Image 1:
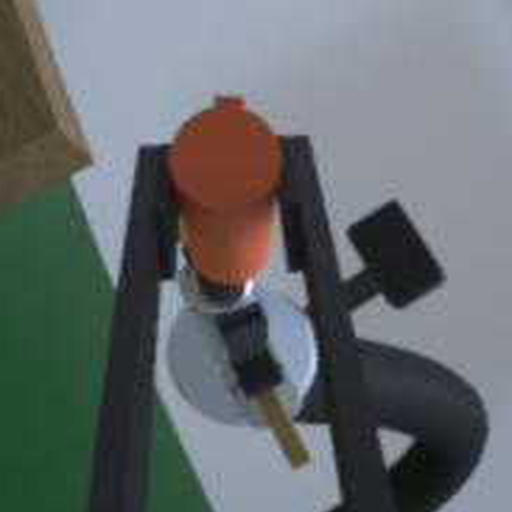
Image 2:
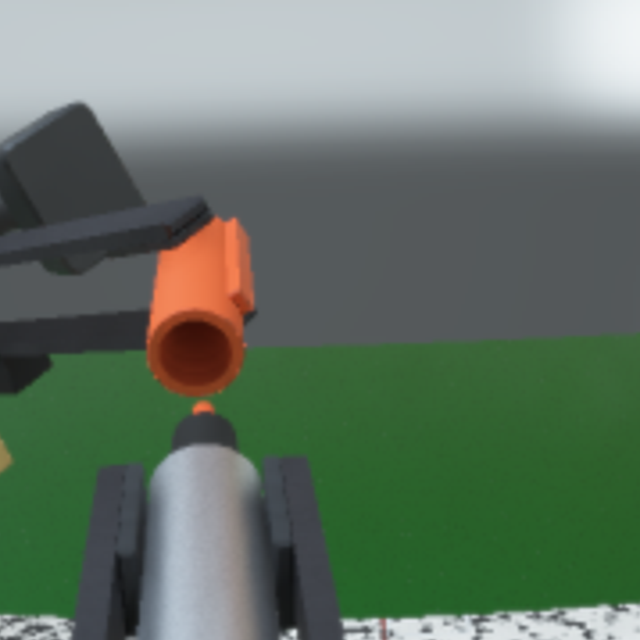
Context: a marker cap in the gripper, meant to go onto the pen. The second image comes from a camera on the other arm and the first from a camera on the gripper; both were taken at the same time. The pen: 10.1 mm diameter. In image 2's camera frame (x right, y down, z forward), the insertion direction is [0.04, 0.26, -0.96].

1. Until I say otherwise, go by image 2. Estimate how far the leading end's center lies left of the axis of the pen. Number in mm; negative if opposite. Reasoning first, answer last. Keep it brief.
Leading end at (195, 353), pen at (203, 410)
Gap along the axis ≈ 13.3 mm
Pushed straight on, it lands at (195, 388)
Its miss has a component of 8.1 px left
Scale that way ≈ 6.77 px/mm
Offset = 8.1 / 6.77 = 1.2 mm
Final answer: +1.2
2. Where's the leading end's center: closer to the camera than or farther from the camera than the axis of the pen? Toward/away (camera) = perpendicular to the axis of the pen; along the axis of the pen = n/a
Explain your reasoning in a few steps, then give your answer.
Leading end at (195, 353), pen at (203, 410)
Gap along the axis ≈ 13.3 mm
Pushed straight on, it lands at (195, 388)
Its miss has a component of 22.8 px closer to the camera
Scale that way ≈ 6.13 px/mm
Offset = 22.8 / 6.13 = 3.7 mm
Final answer: closer
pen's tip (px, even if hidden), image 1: (213, 262)
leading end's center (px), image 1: (229, 246)
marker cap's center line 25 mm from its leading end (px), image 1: (227, 210)
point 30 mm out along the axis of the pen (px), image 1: (204, 229)
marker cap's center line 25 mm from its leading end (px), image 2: (197, 296)
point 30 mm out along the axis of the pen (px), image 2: (202, 337)
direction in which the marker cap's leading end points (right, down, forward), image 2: [0.02, 0.30, -0.95]
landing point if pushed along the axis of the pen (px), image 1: (232, 259)
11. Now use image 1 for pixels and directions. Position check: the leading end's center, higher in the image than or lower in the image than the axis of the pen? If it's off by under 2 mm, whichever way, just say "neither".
neither
